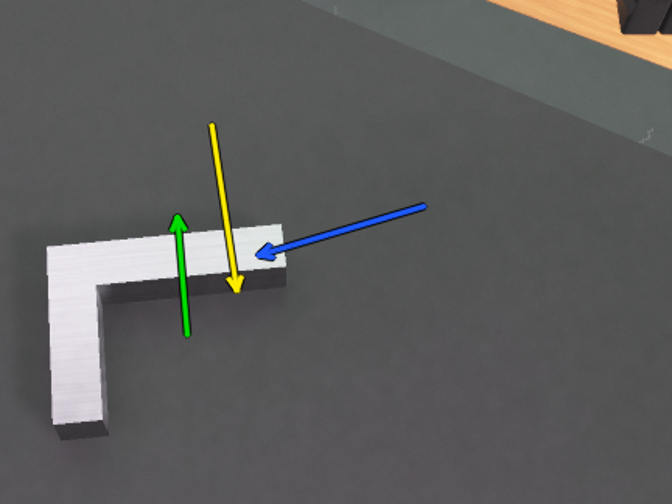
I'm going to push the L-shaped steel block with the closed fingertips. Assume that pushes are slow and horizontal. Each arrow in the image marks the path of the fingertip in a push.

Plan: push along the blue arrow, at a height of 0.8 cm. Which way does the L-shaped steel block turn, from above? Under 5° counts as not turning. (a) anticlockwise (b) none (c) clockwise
b
